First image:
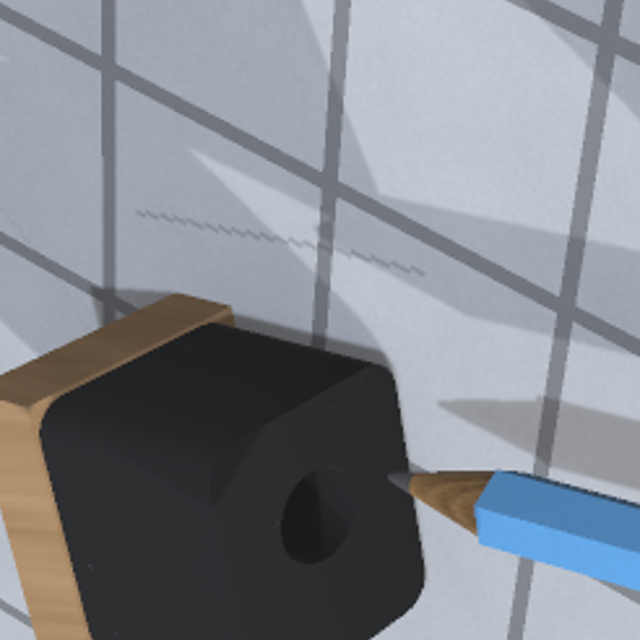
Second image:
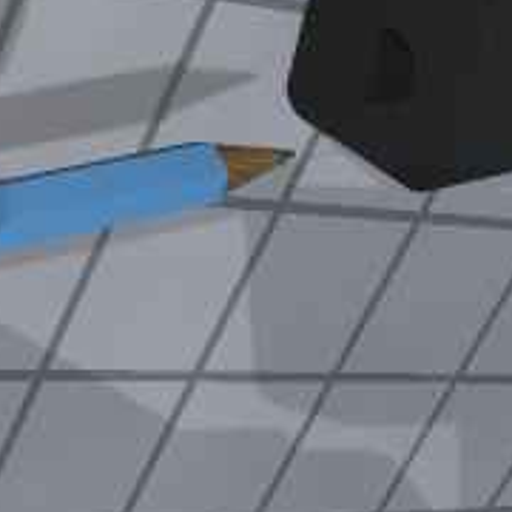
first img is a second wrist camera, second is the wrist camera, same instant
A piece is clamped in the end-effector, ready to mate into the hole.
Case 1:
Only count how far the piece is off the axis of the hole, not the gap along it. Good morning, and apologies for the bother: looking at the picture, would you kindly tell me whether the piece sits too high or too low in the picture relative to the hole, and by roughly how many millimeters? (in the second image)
Too low, by 10 mm
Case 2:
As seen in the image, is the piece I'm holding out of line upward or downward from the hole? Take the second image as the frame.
downward
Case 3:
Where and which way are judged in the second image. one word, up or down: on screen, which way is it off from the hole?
down
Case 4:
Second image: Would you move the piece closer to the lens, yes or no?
Yes
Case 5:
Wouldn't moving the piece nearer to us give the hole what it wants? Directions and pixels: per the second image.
Yes
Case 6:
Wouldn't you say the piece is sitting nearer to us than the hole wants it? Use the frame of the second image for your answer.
No
